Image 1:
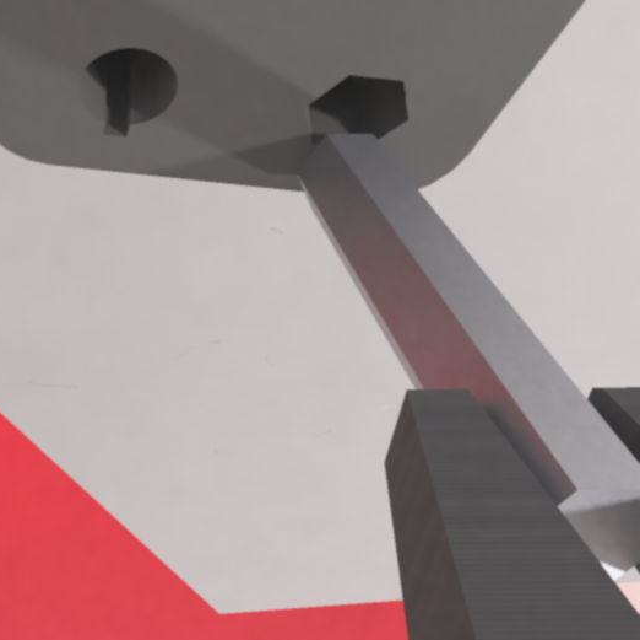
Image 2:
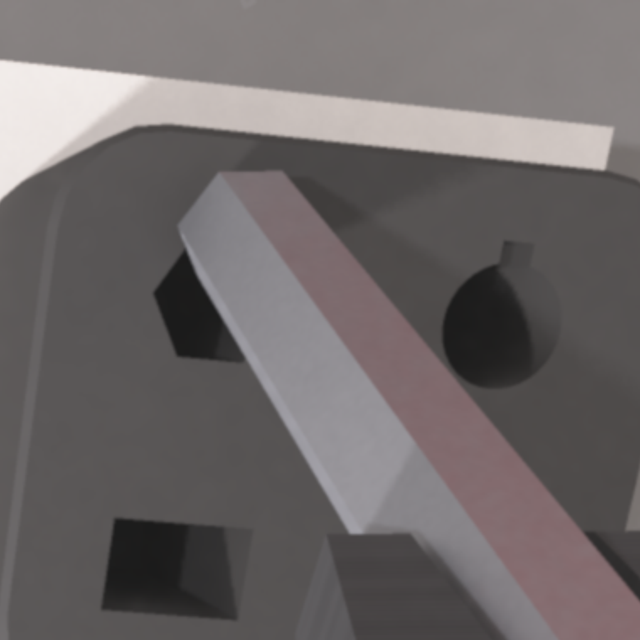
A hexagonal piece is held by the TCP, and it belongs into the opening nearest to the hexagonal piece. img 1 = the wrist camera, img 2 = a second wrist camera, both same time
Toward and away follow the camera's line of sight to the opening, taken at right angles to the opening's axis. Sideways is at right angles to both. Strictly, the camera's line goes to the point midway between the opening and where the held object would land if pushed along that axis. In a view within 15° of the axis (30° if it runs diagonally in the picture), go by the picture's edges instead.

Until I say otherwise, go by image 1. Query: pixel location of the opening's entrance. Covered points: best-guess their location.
[356, 114]
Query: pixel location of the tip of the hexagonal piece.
[341, 172]
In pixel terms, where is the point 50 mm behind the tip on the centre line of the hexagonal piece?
[466, 356]
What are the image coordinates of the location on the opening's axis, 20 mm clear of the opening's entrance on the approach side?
[369, 228]
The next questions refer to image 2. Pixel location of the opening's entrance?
[219, 299]
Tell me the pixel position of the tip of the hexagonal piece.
[239, 224]
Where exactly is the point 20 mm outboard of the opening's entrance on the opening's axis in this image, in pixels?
[299, 292]
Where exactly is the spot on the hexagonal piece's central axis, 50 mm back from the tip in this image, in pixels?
[413, 474]
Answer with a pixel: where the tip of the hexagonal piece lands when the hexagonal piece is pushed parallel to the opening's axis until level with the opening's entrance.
[224, 228]
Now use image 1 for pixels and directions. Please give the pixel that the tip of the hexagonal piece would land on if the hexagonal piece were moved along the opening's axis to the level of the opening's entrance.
[339, 152]
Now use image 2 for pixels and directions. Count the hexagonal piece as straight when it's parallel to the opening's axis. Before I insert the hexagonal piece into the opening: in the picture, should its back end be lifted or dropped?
Lifted
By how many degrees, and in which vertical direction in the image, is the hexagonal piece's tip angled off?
25.8° up
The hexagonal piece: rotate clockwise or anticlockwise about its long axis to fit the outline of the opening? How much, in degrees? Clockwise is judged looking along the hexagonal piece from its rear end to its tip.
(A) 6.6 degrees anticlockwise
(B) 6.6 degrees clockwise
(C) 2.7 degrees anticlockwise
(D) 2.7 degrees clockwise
B
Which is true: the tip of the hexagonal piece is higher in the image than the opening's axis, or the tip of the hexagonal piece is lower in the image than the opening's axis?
higher
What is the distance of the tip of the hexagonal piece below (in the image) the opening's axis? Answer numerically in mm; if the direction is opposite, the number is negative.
-7.5
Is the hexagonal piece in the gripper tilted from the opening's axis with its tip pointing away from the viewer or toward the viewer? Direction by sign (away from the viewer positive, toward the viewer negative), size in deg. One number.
+7.5
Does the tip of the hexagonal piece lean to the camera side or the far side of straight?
It leans to the far side, by 7.5°.
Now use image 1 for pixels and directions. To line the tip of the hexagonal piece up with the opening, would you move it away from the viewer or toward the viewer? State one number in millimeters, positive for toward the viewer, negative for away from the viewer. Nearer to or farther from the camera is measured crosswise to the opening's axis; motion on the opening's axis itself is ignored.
+7.0
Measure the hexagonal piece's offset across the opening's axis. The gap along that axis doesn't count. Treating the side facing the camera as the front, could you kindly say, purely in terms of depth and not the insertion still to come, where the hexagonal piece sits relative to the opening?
Behind it
